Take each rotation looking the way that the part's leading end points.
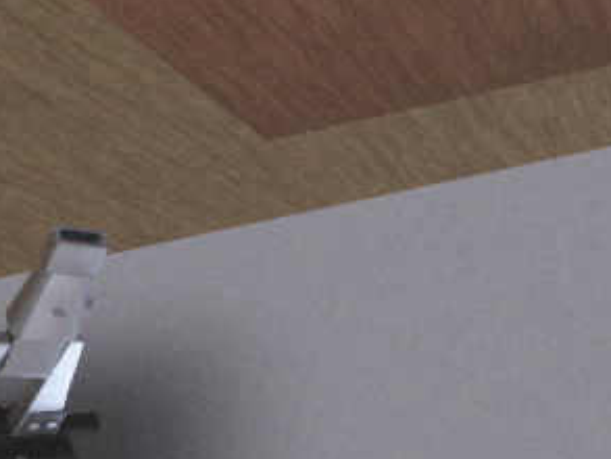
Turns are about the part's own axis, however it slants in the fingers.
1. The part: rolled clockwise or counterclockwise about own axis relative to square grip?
counterclockwise
